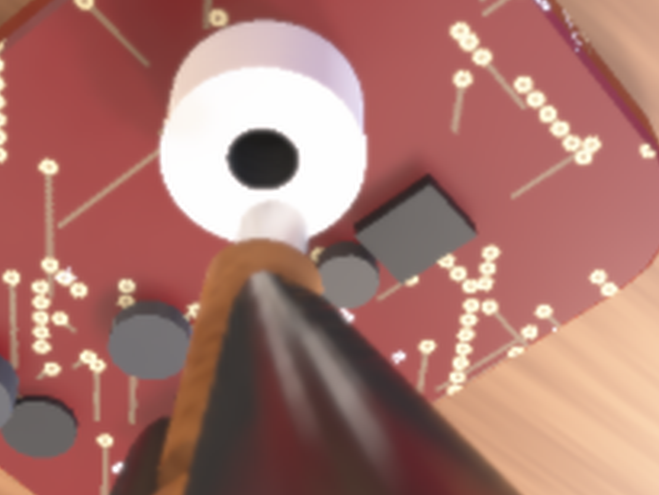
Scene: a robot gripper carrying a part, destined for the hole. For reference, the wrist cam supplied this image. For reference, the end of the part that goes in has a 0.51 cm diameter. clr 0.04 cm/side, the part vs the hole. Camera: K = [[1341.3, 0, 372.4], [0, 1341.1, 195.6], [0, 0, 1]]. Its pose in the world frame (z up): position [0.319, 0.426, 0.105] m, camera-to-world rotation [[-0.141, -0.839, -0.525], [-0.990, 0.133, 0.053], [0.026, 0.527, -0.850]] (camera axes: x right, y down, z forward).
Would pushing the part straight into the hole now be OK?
Not yet. Tilt the part's tail end 3° to the right, pivoting on its tip. Move the part 1.2 mm to the left and 0.9 mm toward the viewer. Then push it straight in.
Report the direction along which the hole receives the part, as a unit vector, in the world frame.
[0.00, 0.00, -1.00]
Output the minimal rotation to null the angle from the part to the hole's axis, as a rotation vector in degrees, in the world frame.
[3, -1, 0]
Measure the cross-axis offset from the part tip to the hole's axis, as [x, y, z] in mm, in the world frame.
[1.2, 0.9, 0.0]
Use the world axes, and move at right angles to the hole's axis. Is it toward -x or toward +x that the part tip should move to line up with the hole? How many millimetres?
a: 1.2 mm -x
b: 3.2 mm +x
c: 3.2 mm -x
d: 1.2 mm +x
d
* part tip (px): [274, 227]
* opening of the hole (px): [263, 159]
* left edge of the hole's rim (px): [225, 156]
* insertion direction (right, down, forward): [-0.03, -0.53, 0.85]
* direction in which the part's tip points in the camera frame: [0.03, -0.52, 0.85]
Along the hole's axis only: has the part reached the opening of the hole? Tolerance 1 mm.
no
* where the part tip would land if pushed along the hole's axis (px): [277, 171]
